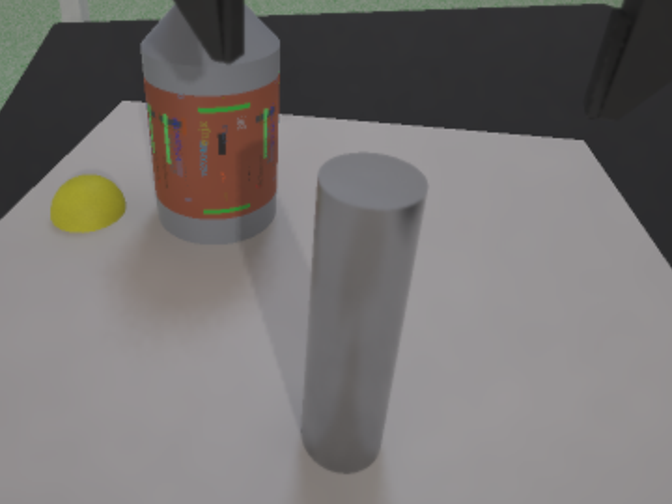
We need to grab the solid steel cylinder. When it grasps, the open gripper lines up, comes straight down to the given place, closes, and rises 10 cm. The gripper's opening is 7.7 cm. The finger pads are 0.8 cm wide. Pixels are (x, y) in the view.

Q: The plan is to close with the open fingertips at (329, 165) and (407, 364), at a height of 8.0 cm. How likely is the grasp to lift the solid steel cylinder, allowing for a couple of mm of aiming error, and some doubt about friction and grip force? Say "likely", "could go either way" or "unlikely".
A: likely
